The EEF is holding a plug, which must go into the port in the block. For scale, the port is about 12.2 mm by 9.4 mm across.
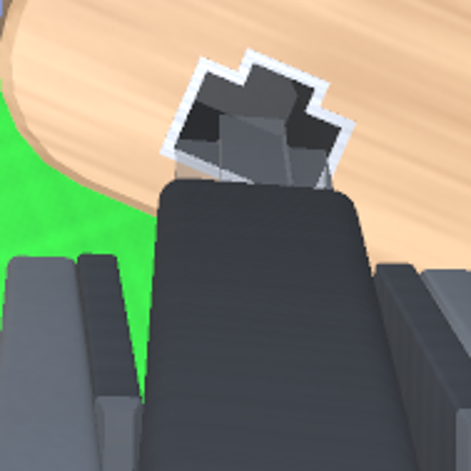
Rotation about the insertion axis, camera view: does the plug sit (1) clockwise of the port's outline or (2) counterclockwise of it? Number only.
2
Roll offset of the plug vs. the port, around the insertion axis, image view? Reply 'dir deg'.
ccw 21
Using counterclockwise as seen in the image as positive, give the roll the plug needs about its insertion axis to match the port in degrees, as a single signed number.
-21
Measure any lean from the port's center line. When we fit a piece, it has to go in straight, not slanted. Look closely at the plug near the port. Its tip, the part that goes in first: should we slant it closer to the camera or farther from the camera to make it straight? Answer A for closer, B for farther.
A
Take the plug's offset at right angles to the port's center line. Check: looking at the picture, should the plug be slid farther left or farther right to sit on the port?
Farther right
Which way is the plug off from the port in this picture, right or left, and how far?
Left, 1.8 mm
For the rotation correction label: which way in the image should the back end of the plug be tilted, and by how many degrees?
Right, 5°
